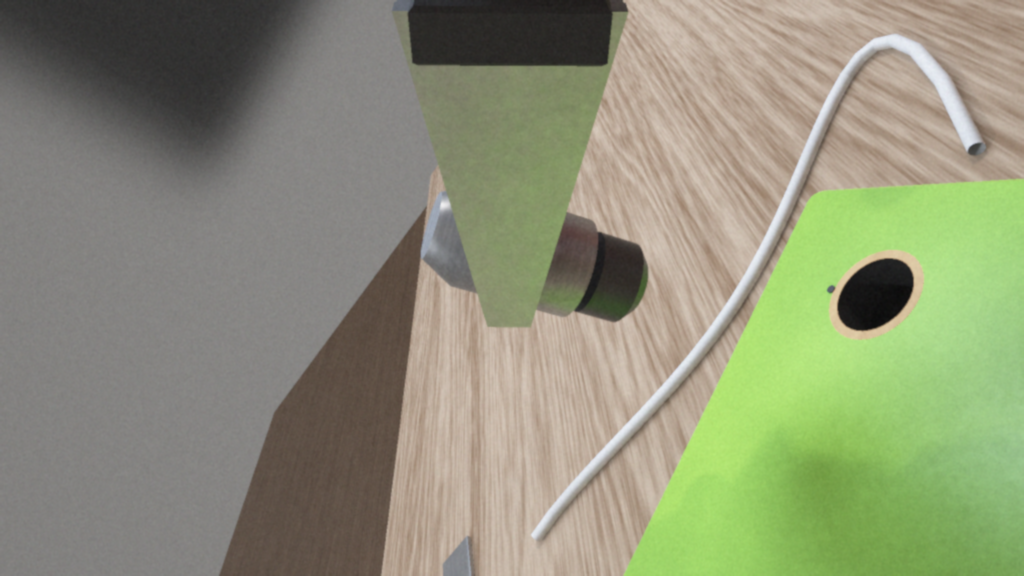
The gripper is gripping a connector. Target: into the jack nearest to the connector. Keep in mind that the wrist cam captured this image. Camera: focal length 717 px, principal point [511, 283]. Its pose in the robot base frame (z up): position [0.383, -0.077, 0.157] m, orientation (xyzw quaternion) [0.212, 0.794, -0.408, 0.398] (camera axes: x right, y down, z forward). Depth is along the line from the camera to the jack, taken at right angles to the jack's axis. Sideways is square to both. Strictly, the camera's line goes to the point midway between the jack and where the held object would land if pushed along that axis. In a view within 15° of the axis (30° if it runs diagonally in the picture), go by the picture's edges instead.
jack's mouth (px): [874, 294]
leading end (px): [634, 285]
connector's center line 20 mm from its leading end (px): [548, 260]
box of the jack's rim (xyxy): [837, 258, 914, 331]
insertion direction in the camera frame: [0.80, 0.48, 0.35]
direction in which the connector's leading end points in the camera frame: [0.93, 0.27, 0.25]
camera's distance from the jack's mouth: 17.3 cm
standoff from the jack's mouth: 4.2 cm
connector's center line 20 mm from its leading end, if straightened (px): [561, 239]
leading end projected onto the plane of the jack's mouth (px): [767, 371]
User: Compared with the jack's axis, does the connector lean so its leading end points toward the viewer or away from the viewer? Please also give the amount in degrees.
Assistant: 3 deg toward
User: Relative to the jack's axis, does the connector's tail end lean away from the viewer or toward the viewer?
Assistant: away
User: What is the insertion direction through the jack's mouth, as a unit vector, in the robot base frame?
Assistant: [0.00, 0.00, -1.00]
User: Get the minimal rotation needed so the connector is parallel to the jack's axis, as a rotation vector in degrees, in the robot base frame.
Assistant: [2, -15, 0]
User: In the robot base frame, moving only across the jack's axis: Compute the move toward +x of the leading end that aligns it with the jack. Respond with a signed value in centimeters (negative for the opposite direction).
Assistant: -2.9
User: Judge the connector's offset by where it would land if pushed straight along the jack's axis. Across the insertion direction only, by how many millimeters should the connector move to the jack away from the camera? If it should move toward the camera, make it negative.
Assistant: -11 mm
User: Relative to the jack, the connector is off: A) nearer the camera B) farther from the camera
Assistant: B
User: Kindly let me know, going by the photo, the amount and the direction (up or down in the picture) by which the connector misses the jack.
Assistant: Down, 27 mm
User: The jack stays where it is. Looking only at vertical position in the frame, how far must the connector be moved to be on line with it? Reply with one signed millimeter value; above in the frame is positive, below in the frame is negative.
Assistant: +27 mm
